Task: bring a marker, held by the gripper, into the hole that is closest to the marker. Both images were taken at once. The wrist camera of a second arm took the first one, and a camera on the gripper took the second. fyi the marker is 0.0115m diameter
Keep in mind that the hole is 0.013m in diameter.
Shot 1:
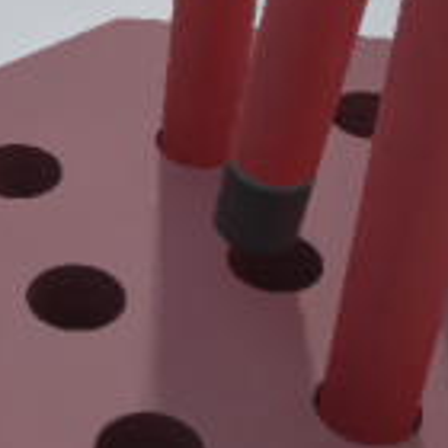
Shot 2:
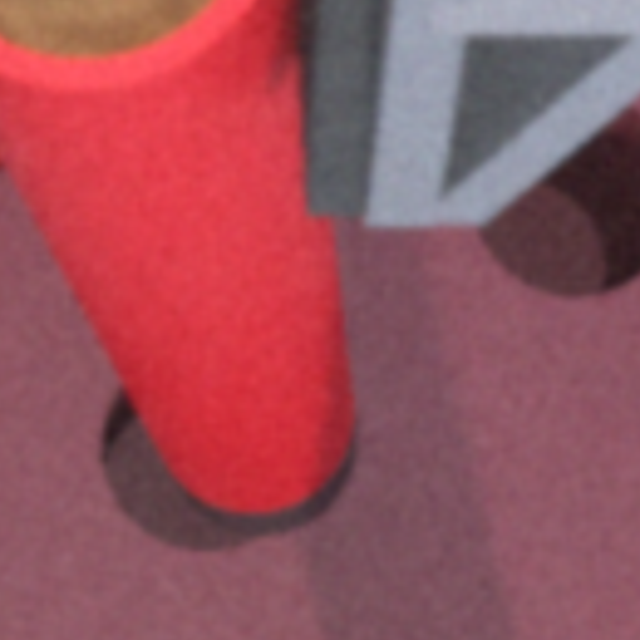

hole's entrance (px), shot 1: (275, 260)
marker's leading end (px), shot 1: (254, 229)
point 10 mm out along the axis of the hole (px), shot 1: (284, 201)
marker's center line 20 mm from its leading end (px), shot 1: (286, 111)
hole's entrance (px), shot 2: (206, 446)
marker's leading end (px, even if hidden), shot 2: (263, 443)
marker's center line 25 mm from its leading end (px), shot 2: (241, 377)
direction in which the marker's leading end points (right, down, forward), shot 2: [0.09, 0.09, 0.99]
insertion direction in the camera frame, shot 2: [0.00, 0.05, 1.00]
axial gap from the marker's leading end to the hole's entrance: 4 mm
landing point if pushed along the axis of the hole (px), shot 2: (259, 450)
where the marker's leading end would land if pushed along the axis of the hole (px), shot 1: (251, 254)

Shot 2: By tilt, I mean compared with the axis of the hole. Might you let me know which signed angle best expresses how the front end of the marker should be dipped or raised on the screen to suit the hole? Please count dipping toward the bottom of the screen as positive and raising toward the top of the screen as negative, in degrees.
-3°

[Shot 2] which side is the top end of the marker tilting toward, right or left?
left

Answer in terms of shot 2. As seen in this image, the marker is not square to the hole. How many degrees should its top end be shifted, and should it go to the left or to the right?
5 degrees, to the right

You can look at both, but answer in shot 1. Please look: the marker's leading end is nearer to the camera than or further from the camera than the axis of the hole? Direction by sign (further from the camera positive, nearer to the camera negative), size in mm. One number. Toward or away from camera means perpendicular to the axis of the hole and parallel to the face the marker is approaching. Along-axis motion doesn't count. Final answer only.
1
